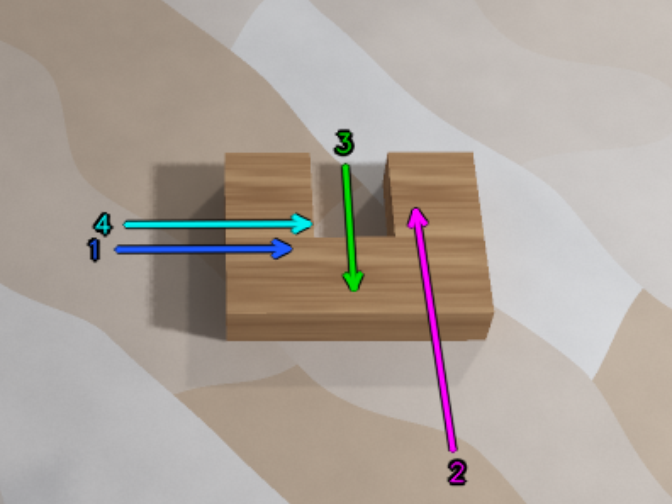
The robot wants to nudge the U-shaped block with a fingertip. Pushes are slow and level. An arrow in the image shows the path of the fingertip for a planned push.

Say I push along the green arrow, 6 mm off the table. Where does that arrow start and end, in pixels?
From (345, 166) to (354, 288)

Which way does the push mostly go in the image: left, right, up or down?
down

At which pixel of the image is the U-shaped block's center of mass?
(352, 252)

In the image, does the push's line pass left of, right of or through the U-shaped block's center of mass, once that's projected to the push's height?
Through it

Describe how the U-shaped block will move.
It slides along with almost no turn.
